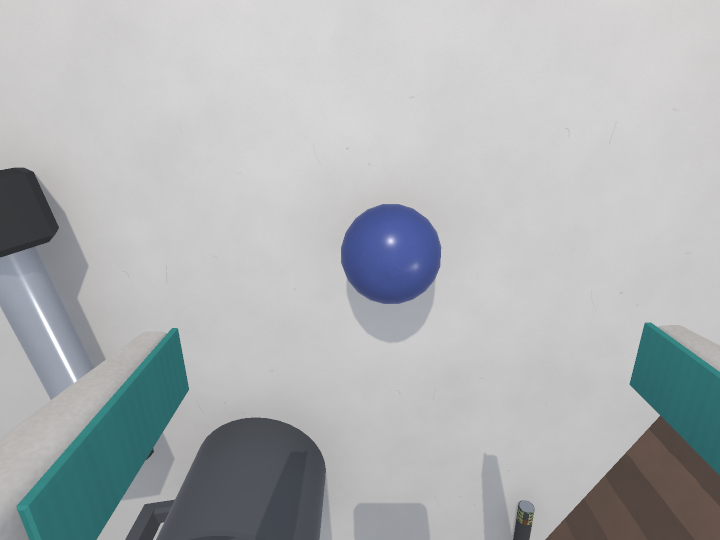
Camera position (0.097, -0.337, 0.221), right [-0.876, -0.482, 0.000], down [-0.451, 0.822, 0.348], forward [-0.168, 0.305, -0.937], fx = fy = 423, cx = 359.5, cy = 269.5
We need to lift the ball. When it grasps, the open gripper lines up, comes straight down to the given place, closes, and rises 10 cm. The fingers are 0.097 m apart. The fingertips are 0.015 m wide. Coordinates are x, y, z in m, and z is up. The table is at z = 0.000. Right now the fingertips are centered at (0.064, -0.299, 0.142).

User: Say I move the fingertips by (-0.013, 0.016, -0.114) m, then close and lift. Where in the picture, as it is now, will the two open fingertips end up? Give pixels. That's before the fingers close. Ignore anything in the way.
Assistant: (288, 267) and (489, 264)

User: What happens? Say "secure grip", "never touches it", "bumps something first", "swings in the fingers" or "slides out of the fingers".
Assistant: secure grip

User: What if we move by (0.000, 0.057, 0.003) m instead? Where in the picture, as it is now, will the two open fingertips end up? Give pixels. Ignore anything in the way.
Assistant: (99, 537) and (487, 533)

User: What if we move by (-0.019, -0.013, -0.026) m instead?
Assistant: (303, 298) and (663, 293)

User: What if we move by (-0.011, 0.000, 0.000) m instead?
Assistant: (230, 379) and (673, 374)

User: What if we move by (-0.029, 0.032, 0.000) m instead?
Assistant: (249, 505) and (638, 501)
